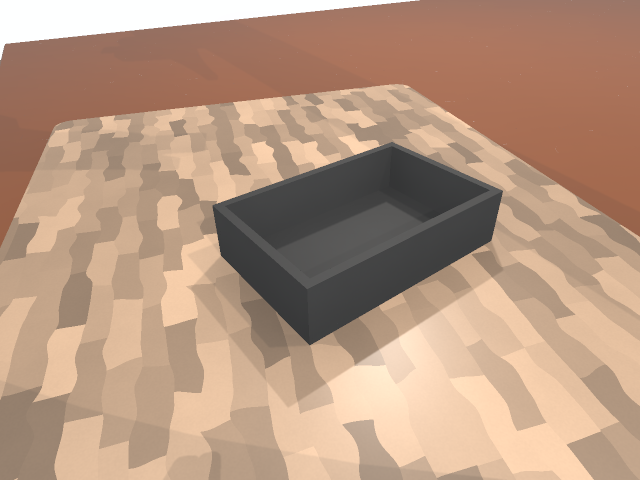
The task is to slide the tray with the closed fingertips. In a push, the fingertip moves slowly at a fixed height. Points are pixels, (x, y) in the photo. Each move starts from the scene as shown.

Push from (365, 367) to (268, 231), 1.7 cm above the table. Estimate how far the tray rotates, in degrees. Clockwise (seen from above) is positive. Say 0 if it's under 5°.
39

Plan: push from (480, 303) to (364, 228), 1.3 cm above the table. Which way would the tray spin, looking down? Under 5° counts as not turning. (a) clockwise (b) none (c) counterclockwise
b

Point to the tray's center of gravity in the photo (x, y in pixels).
(358, 231)

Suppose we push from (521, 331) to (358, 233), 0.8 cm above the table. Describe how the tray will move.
It slides along with almost no turn.

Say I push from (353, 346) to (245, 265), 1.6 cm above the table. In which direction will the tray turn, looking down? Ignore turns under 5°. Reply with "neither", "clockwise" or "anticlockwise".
clockwise

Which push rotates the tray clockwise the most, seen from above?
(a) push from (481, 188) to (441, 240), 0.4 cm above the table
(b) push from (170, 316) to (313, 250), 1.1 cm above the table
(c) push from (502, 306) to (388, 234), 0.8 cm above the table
(a)

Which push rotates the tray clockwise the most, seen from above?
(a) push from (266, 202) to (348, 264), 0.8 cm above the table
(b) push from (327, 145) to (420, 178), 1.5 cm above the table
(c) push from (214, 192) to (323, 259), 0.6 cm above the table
(b)

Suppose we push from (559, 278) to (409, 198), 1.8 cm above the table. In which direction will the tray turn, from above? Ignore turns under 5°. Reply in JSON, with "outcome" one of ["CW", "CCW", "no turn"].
{"outcome": "CCW"}

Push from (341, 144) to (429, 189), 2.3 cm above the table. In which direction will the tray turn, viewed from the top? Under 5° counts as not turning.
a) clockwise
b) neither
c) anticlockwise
a

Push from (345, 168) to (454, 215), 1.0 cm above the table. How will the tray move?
It slides, and turns clockwise by about 45° (seen from above).
